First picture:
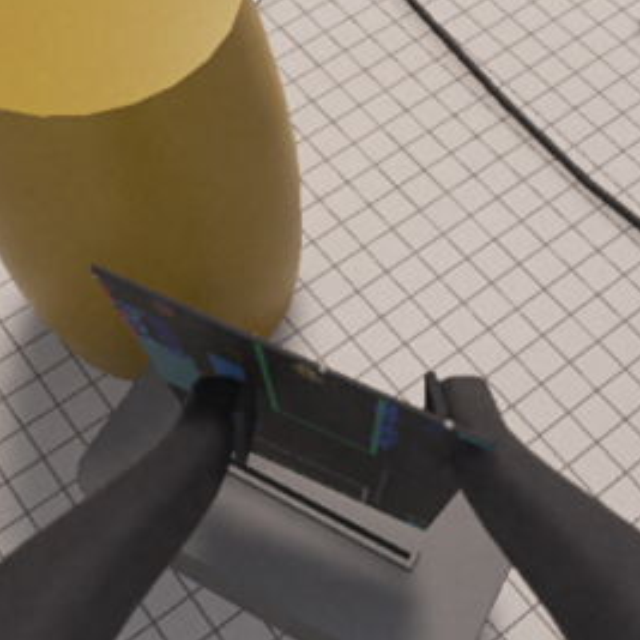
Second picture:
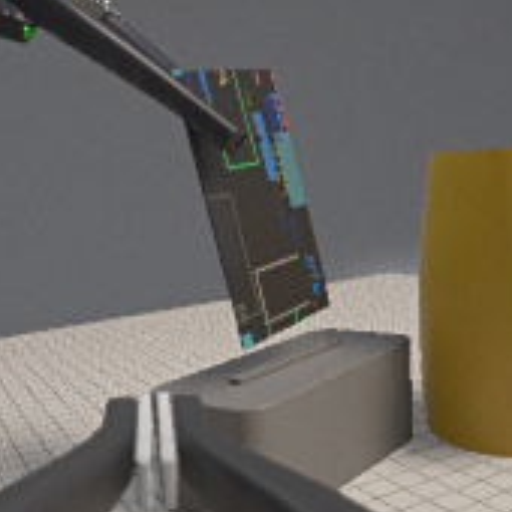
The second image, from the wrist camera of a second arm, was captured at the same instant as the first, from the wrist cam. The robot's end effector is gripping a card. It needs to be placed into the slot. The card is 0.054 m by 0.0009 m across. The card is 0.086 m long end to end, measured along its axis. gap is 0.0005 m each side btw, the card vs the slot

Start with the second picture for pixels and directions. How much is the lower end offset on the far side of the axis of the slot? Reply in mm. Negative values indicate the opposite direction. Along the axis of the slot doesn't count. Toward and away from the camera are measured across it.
-2.5
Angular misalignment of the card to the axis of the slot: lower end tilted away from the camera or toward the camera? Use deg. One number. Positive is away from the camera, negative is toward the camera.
-1
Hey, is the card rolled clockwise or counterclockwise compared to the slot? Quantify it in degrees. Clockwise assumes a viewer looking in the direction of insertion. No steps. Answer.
Counterclockwise, 4 degrees
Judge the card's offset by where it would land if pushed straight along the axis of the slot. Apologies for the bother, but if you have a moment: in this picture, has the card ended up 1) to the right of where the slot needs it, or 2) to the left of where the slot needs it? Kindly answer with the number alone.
1
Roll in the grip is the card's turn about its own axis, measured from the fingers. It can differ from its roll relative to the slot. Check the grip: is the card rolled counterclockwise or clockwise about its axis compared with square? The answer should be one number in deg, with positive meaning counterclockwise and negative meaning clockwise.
-25
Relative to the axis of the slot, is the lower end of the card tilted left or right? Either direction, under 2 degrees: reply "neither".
Right
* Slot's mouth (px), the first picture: (301, 498)
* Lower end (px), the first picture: (310, 477)
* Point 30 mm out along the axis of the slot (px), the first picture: (295, 452)
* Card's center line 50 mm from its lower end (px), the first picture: (300, 423)
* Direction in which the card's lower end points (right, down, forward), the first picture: [0.00, 0.27, 0.96]
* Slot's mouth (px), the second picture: (289, 356)
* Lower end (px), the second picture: (290, 326)
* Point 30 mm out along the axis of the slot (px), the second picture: (282, 266)
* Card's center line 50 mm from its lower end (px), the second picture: (253, 176)
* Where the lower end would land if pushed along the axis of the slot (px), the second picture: (293, 357)
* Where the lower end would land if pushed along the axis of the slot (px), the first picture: (311, 492)
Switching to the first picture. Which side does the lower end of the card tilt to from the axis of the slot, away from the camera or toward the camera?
Away
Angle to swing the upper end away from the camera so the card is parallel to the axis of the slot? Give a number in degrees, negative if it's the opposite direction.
9
